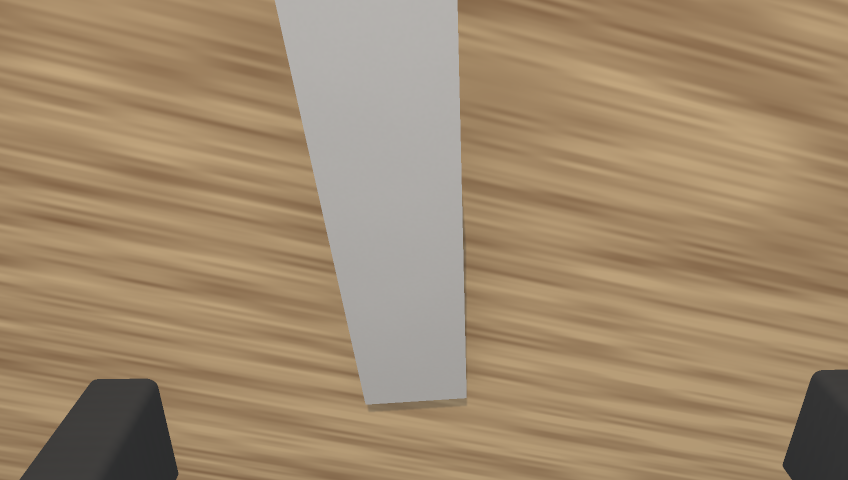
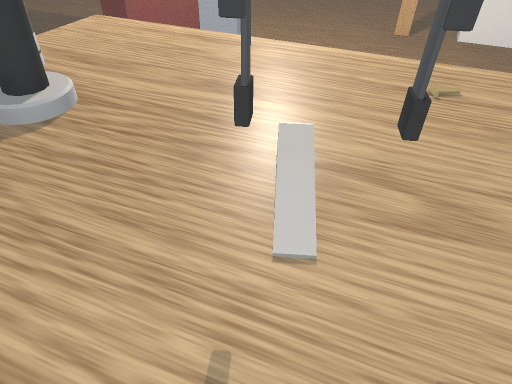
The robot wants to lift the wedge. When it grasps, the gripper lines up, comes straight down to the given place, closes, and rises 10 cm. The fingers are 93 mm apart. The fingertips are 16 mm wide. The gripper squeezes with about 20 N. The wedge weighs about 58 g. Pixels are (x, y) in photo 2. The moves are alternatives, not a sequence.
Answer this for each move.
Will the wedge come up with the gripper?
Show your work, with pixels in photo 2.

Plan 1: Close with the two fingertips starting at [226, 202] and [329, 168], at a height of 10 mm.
Way in: clear.
The fingers overlap it by 20 mm from their tips.
Width at the pads: 39 mm
Once gripped, the pads press on it head-on.
Weight: about 58 g
Center of mass: [294, 175], 1 mm horizontally from the middle of where it's gripped
The pads can hold that.
Answer: Yes.

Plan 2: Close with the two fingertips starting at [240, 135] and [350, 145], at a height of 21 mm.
Way in: clear.
The fingers overlap it by 16 mm from their tips.
Width at the pads: 28 mm
Once gripped, the pads press on it head-on.
Weight: about 58 g
Center of mass: [294, 175], 37 mm horizontally from the middle of where it's gripped
The pads can hold that.
Answer: Yes.

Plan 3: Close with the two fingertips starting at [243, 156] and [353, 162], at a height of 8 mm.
Way in: clear.
The fingers overlap it by 29 mm from their tips.
Width at the pads: 28 mm
Once gripped, the pads press on it head-on.
Weight: about 58 g
Center of mass: [294, 175], 30 mm horizontally from the middle of where it's gripped
The pads can hold that.
Answer: Yes.

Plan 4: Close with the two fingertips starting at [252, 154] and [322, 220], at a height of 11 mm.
Way in: clear.
The fingers overlap it by 18 mm from their tips.
They meet a corner or a slope.
That's too steep for friction to hold.
Answer: No.

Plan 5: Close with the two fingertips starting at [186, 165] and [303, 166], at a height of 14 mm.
Way in: a finger hits the wedge at [314, 140].
Answer: No.

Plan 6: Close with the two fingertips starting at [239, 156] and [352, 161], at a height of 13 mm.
Way in: clear.
The fingers overlap it by 22 mm from their tips.
Width at the pads: 28 mm
Once gripped, the pads press on it head-on.
Weight: about 58 g
Center of mass: [294, 175], 23 mm horizontally from the middle of where it's gripped
The pads can hold that.
Answer: Yes.
